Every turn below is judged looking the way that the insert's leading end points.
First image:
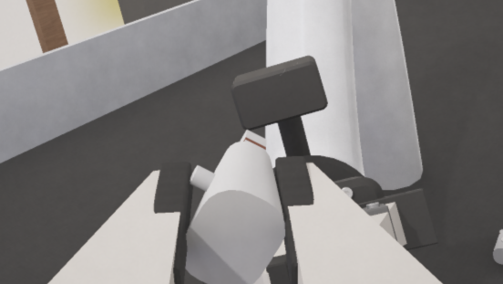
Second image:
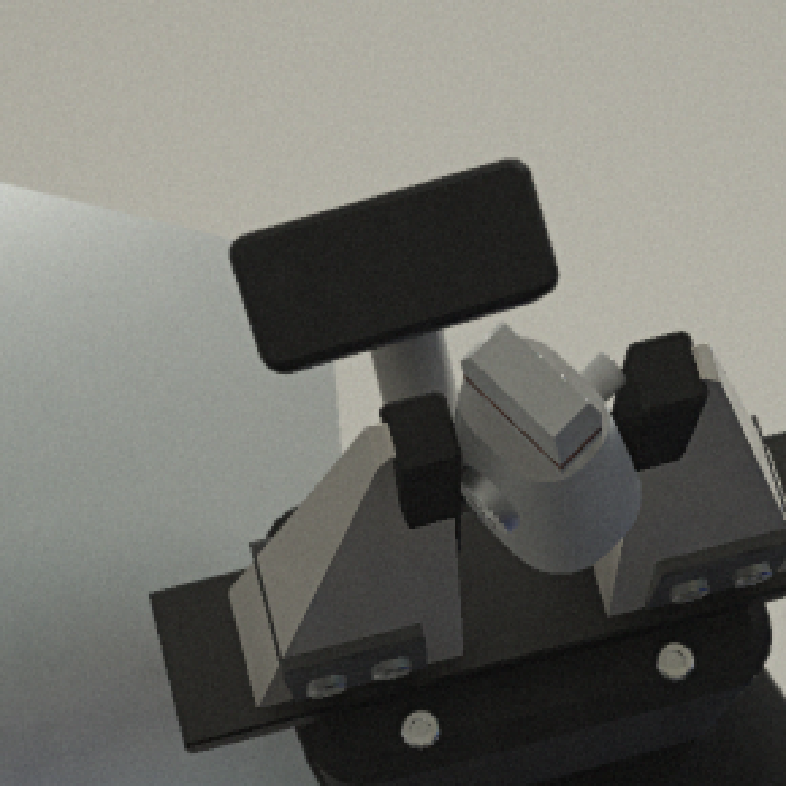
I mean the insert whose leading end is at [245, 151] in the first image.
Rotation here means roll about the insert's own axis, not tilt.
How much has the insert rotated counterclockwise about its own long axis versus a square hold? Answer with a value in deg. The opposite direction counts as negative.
-29.7
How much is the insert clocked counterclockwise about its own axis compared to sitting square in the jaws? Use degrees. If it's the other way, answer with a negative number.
-29.7
